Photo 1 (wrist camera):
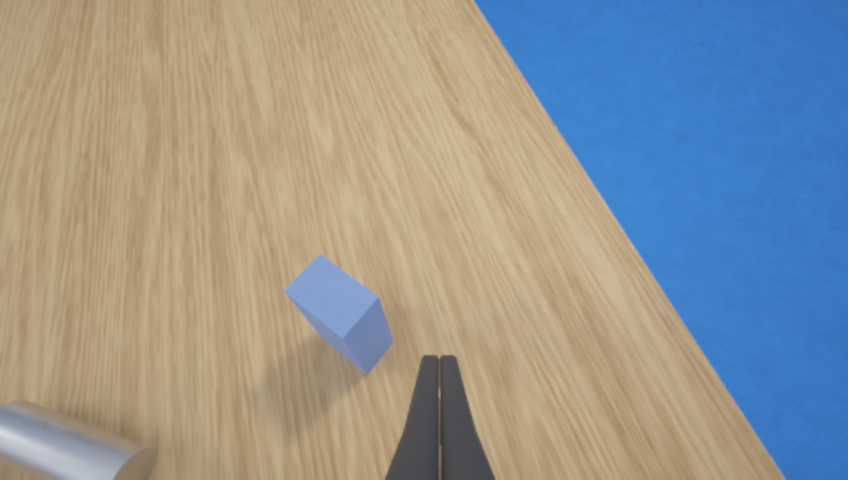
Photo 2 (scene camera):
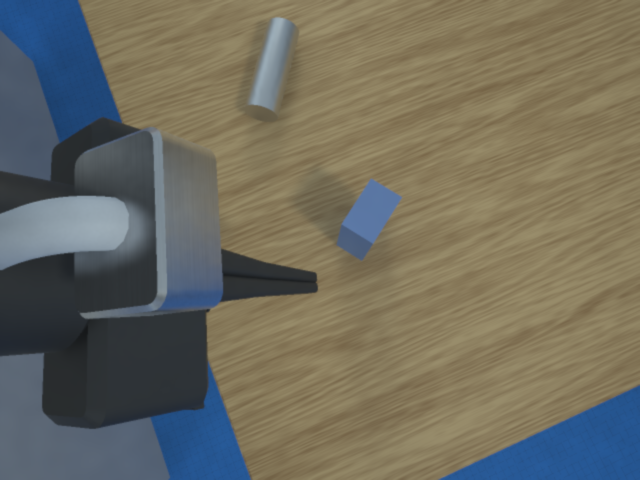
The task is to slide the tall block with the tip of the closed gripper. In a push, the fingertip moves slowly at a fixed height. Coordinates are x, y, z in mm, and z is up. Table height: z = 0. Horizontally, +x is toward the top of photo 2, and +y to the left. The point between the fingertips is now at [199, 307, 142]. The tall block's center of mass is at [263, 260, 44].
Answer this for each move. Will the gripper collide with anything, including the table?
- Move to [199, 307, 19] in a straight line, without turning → No.
